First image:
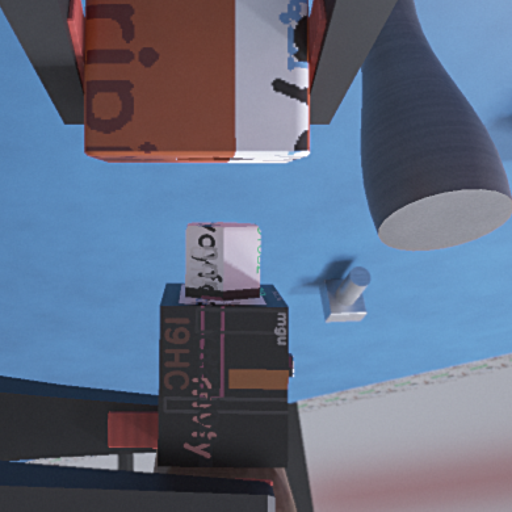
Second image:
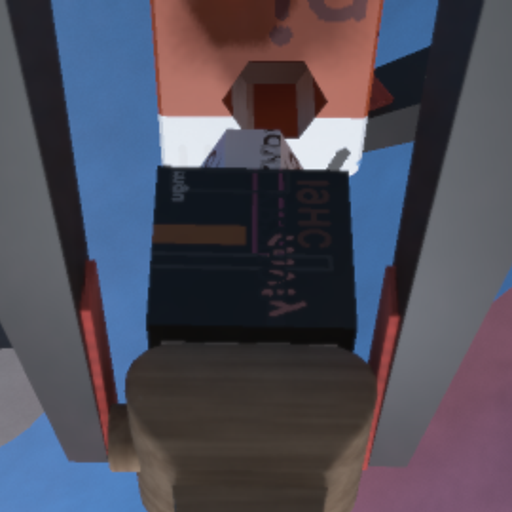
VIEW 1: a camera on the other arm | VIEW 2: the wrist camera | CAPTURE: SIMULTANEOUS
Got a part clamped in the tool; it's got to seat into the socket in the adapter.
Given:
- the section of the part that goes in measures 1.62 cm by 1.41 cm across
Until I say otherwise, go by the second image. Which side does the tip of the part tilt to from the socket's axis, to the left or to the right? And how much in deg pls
right, 1°
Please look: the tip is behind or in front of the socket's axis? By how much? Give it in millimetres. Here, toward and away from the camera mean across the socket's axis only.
behind, 1.3 mm
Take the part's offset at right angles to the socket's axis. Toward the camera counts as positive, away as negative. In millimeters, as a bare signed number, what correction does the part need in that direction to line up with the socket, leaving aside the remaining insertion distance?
1.3
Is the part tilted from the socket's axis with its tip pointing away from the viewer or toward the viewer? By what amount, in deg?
away, 1°
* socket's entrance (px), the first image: x=215, y=159
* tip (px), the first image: x=222, y=224
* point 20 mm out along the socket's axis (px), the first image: x=215, y=265
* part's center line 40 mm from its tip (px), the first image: x=220, y=432
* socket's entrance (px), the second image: x=274, y=101
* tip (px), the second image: x=252, y=165
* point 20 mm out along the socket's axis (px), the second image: x=278, y=192
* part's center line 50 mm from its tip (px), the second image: x=250, y=435
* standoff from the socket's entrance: 12.6 mm
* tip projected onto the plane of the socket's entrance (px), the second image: x=250, y=109
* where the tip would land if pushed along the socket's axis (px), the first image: x=222, y=160
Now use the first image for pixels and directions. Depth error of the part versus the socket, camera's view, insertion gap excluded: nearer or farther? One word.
farther
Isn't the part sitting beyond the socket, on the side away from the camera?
Yes
